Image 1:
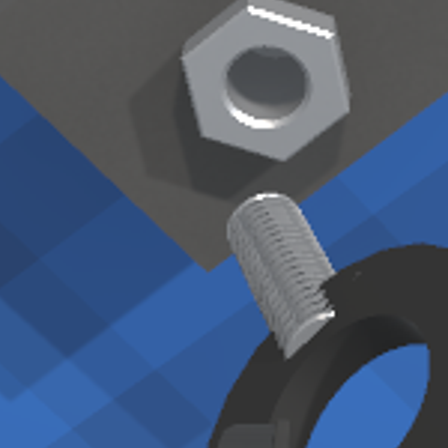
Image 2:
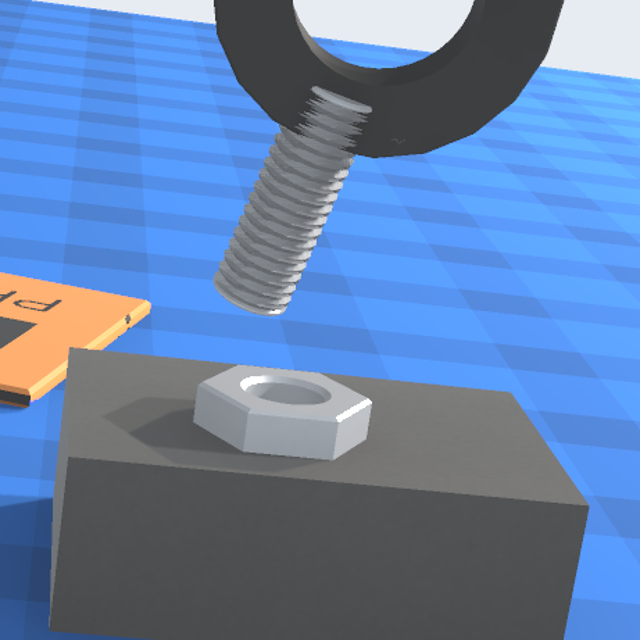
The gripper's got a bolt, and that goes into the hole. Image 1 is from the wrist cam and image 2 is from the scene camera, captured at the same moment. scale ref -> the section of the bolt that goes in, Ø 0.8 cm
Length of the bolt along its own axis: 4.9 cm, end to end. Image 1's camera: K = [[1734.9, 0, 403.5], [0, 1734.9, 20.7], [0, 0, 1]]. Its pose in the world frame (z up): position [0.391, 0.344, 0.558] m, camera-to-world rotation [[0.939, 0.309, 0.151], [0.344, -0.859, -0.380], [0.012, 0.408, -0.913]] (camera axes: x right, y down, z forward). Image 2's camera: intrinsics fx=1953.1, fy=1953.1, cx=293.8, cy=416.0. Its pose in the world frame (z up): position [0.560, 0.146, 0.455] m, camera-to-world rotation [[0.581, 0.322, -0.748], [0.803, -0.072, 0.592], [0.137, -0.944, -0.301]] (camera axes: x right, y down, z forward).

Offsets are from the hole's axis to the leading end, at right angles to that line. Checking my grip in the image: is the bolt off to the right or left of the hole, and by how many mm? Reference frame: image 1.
Right, 2 mm

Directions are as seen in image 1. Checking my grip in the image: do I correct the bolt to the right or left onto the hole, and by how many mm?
Left, 2 mm

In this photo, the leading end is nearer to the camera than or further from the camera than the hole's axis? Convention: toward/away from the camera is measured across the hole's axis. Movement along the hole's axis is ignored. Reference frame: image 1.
further

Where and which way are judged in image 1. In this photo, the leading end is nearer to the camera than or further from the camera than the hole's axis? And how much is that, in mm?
10 mm further

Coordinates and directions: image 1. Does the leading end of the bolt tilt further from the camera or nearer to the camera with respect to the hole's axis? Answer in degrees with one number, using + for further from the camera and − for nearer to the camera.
3

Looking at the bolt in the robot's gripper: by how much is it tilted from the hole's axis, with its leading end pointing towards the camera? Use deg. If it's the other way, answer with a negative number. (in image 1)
-3

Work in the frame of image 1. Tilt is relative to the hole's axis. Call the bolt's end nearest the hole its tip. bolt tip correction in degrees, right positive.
17

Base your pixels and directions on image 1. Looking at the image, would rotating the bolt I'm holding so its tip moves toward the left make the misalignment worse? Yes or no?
Yes
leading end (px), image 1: x=264, y=226
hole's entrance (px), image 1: x=265, y=87
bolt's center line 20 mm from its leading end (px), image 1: x=319, y=334
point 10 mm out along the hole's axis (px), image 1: x=259, y=132
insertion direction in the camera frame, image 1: [-0.01, -0.41, 0.91]
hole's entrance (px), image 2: x=286, y=390
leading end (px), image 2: x=248, y=295
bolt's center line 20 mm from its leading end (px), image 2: x=329, y=115
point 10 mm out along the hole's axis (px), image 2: x=299, y=297
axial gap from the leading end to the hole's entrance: 11 mm
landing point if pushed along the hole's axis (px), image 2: x=233, y=407
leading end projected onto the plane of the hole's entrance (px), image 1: x=271, y=169

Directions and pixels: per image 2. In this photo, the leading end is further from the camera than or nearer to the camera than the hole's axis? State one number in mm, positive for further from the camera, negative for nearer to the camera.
-8

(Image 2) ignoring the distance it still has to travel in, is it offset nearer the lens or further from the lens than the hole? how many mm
nearer the lens, 8 mm
